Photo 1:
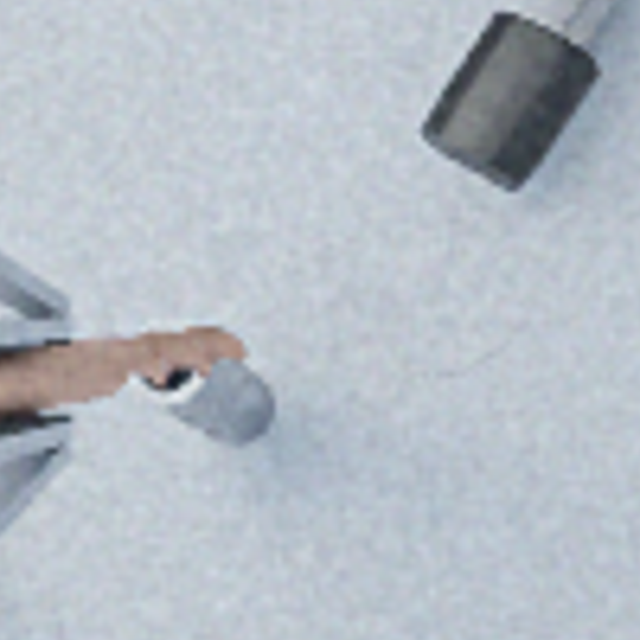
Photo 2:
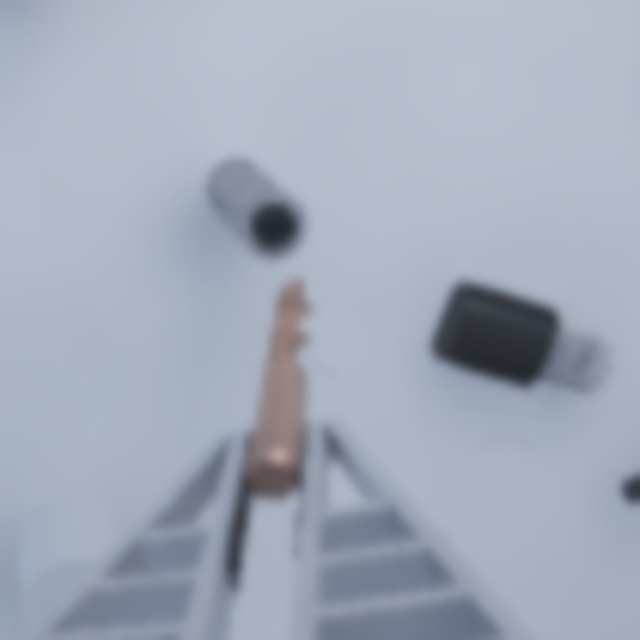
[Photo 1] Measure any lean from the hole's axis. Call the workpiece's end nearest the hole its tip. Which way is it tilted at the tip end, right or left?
right
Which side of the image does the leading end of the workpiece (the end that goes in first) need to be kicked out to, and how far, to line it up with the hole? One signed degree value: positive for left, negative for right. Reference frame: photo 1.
3°
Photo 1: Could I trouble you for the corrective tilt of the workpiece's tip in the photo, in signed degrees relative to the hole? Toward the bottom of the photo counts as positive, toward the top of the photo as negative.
+14°
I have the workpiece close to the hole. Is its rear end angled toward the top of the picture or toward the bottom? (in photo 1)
Bottom
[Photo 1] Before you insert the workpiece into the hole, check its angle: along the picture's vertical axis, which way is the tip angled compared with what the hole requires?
Up
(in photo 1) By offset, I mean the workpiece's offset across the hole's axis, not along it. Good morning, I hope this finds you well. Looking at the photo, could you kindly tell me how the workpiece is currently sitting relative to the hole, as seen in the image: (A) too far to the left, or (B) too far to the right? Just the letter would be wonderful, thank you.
B
